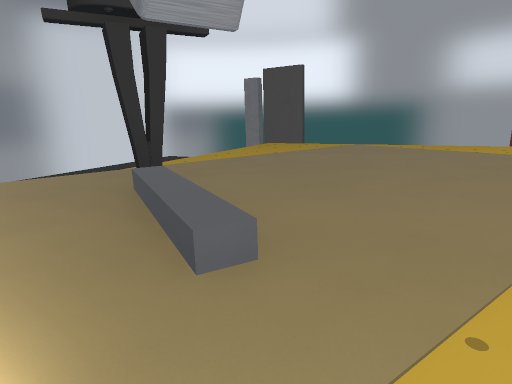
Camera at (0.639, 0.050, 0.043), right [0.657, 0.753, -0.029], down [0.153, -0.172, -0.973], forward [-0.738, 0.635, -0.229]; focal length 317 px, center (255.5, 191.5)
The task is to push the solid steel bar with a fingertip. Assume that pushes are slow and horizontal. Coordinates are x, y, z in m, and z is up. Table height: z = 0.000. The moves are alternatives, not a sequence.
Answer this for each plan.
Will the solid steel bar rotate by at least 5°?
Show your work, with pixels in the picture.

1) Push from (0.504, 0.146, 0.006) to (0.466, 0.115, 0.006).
Center of mass: (172, 198)
Path: (227, 190) to (141, 189)
Looking along the push, its line passes 0.020 m right of the center of mass.
Pushing on the right turns it counterclockwise.
Answer: Yes

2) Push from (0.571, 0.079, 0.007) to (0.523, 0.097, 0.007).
Center of mass: (172, 198)
Path: (165, 273) to (153, 216)
Looking along the push, its line passes 0.011 m left of the center of mass.
The fingertip meets that side 83° from head-on, so it slides along it, and the force ends up near the center of mass.
Answer: No

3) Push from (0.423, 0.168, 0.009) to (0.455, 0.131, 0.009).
Center of mass: (172, 198)
Path: (186, 166) to (158, 178)
Looking along the push, its line passes 0.026 m right of the center of mass.
Pushing on the right turns it counterclockwise.
Answer: Yes

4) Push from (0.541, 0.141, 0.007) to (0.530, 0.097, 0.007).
Center of mass: (172, 198)
Path: (266, 203) to (159, 221)
Looking along the push, its line passes 0.033 m left of the center of mass.
Pushing on the left turns it clockwise.
Answer: Yes

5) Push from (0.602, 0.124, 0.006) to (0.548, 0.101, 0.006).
Center of mass: (172, 198)
Path: (379, 261) to (195, 231)
Looking along the push, its line passes 0.033 m left of the center of mass.
Pushing on the left turns it clockwise.
Answer: Yes

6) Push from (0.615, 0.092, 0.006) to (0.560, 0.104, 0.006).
Center of mass: (172, 198)
Path: (360, 350) to (223, 240)
The line of the push goes through the center of mass.
That leaves almost no lever to turn it.
Answer: No

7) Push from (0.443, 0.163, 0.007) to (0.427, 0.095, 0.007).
Center of mass: (172, 198)
Path: (195, 171) to (83, 183)
Looking along the push, its line passes 0.066 m right of the center of mass.
Pushing on the right turns it counterclockwise.
Answer: Yes

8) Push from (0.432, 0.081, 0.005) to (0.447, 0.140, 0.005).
Center of mass: (172, 198)
Path: (59, 193) to (167, 180)
Looking along the push, its line passes 0.058 m left of the center of mass.
Pushing on the left turns it clockwise.
Answer: Yes
